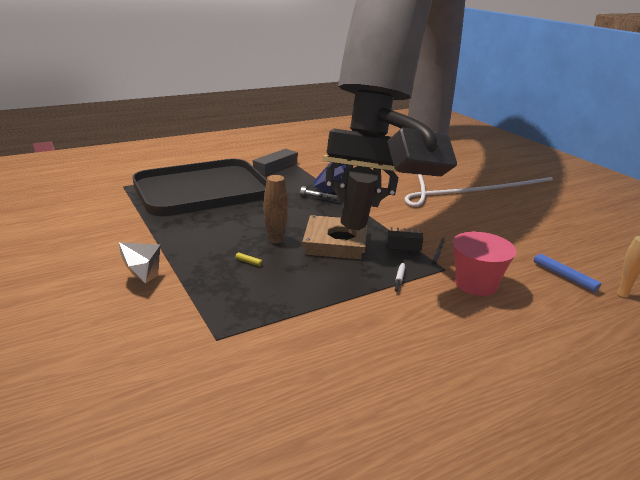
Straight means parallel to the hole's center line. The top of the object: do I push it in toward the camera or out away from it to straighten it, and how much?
Out away from the camera, 12 degrees
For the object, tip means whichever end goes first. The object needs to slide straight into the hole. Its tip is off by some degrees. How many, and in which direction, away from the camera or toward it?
12 degrees, away from the camera.
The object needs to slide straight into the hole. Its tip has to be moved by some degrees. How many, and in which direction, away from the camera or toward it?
12 degrees, toward the camera.
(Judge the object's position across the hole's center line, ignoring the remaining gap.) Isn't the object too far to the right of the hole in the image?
Yes
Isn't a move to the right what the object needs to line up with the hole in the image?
No
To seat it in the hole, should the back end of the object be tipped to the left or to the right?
left
